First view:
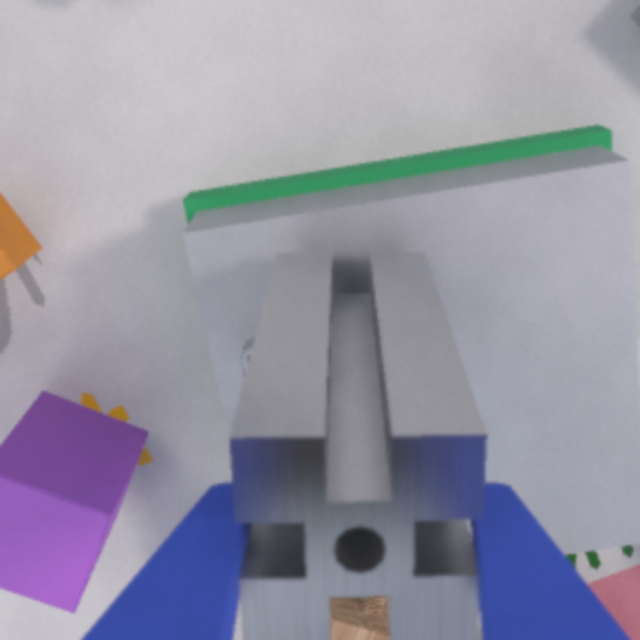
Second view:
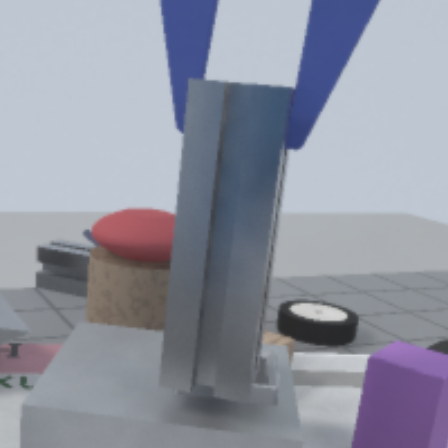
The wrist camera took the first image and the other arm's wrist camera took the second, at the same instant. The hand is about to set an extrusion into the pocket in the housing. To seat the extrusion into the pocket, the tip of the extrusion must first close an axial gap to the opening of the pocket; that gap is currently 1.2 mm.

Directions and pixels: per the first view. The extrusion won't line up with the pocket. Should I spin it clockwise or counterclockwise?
Spin it 9° counterclockwise.

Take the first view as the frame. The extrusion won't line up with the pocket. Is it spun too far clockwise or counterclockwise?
It's spun 9° too far clockwise.

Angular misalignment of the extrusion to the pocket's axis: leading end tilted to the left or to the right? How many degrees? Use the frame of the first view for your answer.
0°

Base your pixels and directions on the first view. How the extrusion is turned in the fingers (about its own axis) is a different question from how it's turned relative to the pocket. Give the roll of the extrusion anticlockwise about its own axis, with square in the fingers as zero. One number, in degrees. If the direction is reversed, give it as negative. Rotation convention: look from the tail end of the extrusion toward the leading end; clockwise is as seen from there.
0

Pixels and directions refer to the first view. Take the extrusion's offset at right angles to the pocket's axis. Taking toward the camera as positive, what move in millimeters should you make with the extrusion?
-21 mm

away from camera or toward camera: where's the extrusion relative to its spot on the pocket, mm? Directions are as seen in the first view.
toward camera, 21 mm
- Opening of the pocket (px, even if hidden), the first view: [340, 418]
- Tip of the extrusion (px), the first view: [351, 324]
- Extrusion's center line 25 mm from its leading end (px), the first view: [352, 361]
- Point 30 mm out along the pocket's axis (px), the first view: [341, 473]
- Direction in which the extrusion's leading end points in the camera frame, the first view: [-0.04, -0.44, 0.90]
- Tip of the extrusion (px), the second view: [210, 378]
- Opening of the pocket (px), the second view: [227, 362]
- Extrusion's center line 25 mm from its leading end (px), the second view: [218, 311]
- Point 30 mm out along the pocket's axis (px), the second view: [237, 287]
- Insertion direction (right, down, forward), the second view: [-0.08, 0.95, 0.30]
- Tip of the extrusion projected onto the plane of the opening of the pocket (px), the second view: [210, 381]
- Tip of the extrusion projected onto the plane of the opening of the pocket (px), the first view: [351, 322]

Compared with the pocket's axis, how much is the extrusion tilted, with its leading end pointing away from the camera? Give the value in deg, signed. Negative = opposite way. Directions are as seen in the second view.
0
